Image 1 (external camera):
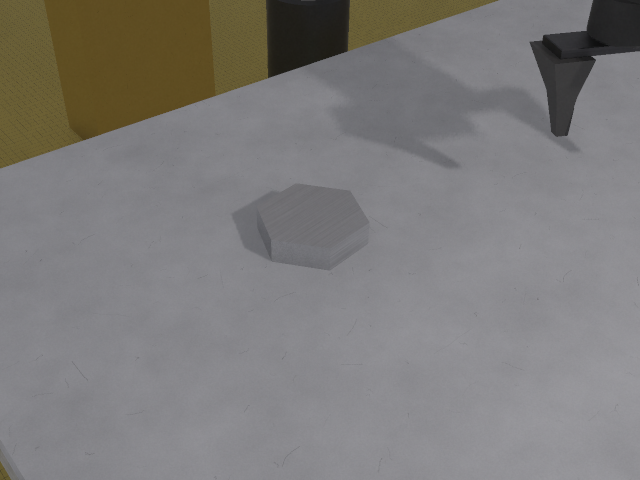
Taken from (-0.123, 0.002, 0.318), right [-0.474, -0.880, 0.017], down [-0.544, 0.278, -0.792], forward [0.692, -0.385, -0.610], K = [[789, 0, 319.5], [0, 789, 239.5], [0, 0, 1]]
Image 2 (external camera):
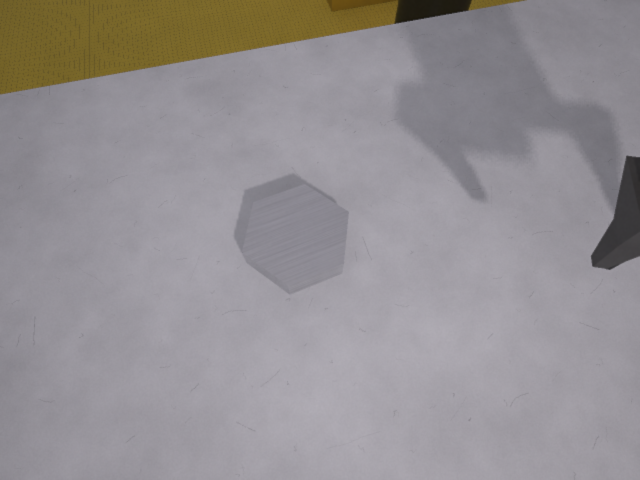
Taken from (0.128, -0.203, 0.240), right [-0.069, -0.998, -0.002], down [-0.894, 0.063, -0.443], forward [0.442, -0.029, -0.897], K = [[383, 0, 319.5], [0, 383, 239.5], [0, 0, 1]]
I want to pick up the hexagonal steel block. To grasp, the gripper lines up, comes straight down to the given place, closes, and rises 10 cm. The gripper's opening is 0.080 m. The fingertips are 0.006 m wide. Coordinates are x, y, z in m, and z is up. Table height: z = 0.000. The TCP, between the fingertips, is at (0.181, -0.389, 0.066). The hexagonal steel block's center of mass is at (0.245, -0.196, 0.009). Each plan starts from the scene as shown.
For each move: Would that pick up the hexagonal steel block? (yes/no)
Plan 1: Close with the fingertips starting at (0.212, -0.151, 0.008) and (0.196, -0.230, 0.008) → no
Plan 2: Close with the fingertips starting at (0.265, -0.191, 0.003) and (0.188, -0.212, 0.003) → no
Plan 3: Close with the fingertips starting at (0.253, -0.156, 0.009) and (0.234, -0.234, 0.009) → yes
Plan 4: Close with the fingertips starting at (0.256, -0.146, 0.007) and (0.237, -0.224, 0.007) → no
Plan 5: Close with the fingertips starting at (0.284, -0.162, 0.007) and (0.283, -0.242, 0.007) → no
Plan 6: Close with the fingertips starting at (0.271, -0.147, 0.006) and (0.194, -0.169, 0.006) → no
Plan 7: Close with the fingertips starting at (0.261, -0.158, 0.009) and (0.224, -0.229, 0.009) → yes
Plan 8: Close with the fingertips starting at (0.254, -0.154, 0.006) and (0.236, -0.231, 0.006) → yes
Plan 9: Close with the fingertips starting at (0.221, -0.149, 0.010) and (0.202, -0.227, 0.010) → no
